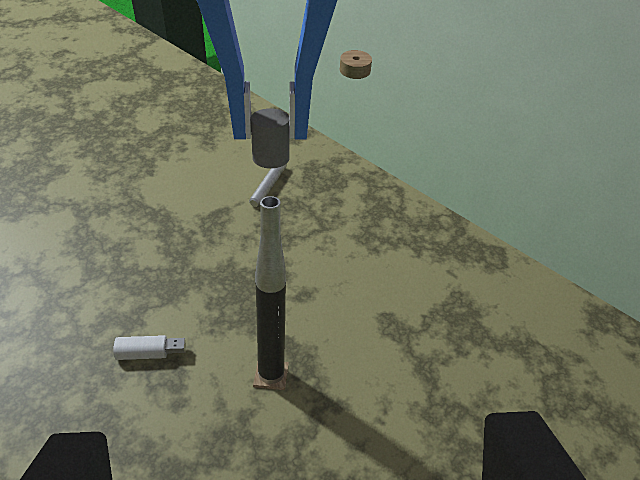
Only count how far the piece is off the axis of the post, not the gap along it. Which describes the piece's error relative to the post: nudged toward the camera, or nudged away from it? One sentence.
It's nudged toward the camera.
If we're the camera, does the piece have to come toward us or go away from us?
away from us
